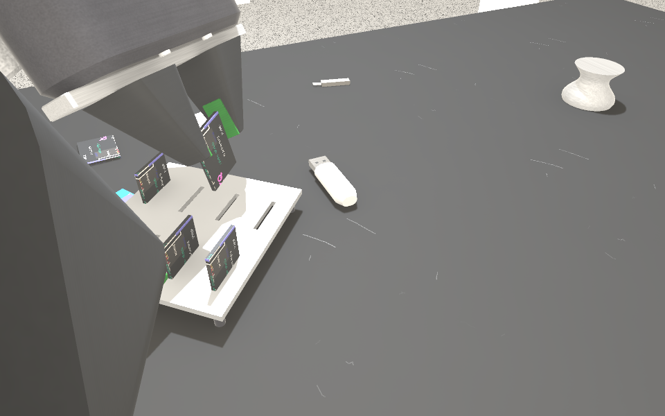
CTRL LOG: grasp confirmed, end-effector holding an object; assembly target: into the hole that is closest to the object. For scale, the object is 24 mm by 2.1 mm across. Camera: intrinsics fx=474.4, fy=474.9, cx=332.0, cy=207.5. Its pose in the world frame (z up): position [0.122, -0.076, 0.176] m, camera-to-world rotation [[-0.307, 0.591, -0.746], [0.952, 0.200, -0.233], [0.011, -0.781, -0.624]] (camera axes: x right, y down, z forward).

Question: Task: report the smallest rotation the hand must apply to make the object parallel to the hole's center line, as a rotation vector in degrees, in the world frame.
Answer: [-8, -6, 0]
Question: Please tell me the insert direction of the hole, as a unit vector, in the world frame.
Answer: [0.00, 0.00, -1.00]
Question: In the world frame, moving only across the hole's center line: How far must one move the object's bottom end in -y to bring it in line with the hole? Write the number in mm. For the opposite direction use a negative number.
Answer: 1.3
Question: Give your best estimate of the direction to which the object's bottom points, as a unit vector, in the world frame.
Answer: [-0.11, 0.14, -0.98]
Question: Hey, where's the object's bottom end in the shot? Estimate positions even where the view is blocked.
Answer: [224, 176]
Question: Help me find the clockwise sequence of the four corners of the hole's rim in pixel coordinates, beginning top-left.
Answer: [235, 193], [239, 194], [218, 220], [214, 219]
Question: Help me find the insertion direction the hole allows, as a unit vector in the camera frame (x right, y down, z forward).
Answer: [-0.01, 0.78, 0.62]
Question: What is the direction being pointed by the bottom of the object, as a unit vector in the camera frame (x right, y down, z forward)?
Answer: [0.16, 0.73, 0.66]
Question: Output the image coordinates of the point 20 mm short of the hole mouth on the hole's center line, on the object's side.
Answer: [222, 176]
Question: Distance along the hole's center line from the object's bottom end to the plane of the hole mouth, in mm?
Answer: 20.5 mm
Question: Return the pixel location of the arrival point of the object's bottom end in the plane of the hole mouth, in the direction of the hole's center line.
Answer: [229, 206]
